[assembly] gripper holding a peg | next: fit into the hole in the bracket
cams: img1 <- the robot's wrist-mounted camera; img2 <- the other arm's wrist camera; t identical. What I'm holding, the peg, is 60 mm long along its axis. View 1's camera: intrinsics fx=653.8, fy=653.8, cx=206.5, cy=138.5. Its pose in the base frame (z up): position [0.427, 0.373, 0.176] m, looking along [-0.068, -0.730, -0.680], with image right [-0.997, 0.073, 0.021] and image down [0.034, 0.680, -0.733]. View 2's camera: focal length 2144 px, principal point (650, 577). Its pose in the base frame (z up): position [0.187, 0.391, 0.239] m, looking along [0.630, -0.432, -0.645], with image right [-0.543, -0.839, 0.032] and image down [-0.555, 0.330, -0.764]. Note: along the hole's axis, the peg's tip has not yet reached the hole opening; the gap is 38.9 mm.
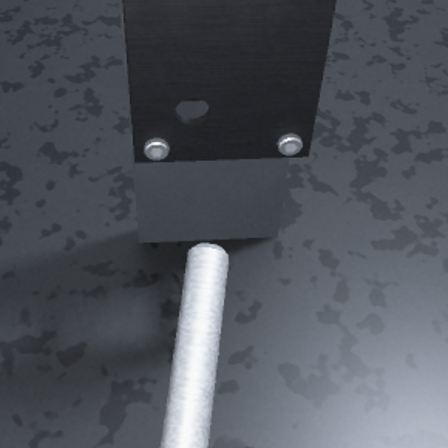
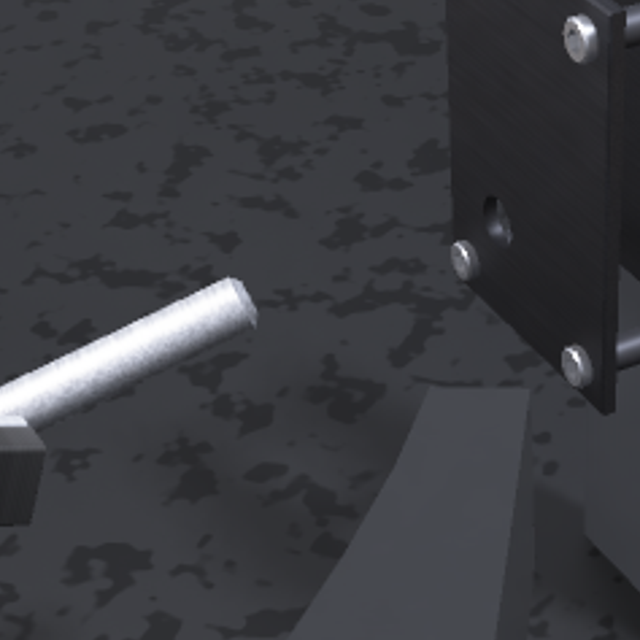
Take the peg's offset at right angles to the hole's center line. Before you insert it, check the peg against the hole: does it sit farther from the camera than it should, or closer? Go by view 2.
Closer

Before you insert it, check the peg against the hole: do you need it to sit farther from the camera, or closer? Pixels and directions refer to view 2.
Farther
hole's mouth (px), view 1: (192, 111)
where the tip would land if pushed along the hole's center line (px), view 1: (196, 111)

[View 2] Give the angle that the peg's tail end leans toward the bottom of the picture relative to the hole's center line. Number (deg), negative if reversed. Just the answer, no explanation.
9

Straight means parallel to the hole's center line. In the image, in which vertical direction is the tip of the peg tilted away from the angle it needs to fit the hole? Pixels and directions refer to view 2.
Up
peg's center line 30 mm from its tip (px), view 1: (187, 424)
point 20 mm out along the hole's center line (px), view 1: (198, 175)
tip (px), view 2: (249, 298)

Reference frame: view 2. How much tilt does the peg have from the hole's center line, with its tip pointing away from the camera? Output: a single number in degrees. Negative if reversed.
-20

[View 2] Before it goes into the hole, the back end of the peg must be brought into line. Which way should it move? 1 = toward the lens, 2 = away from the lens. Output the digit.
1
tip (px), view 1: (209, 248)
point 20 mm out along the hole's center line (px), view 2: (372, 259)
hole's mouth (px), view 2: (497, 222)
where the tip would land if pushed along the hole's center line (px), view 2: (500, 224)
